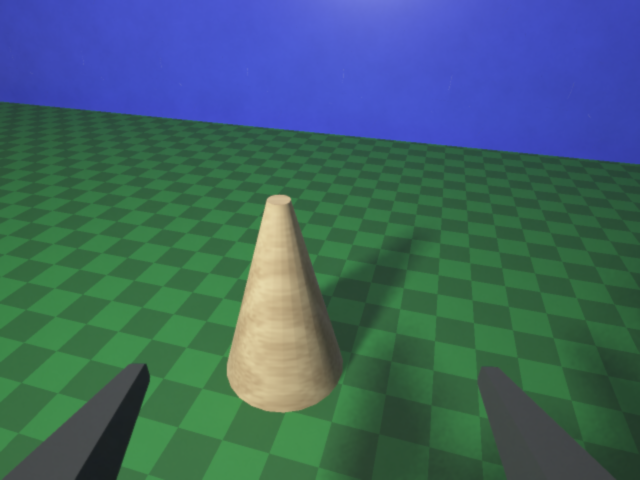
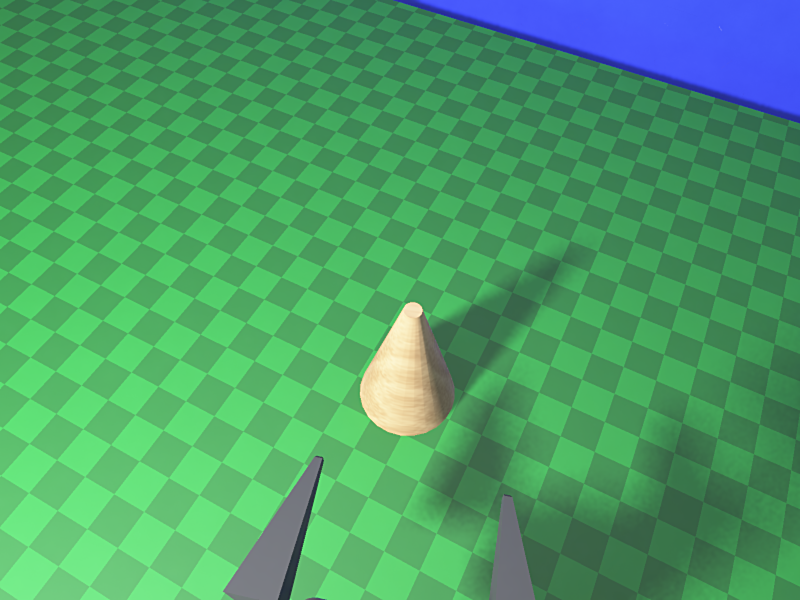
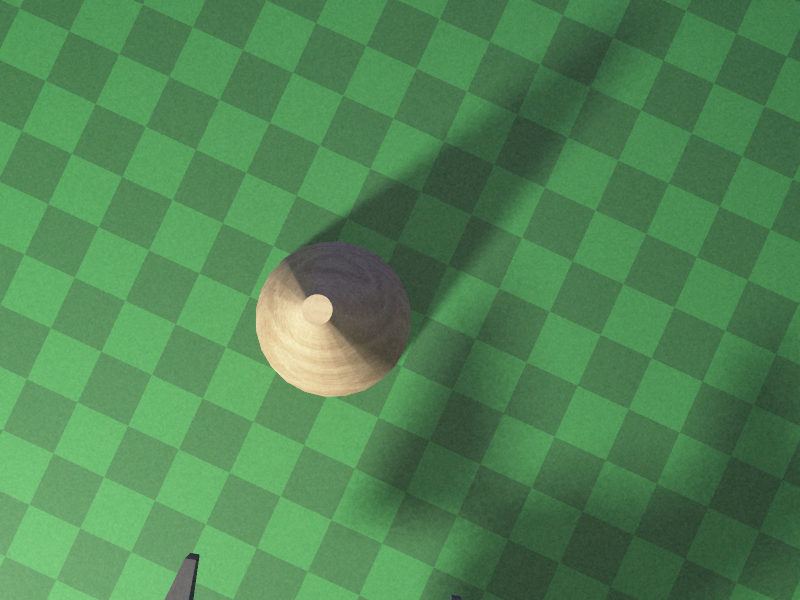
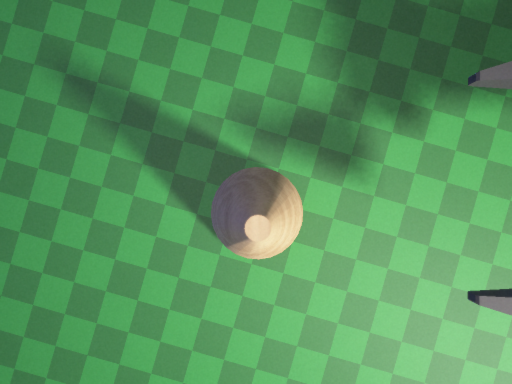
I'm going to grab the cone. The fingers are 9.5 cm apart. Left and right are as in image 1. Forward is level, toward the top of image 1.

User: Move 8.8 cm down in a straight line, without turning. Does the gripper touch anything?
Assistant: Yes
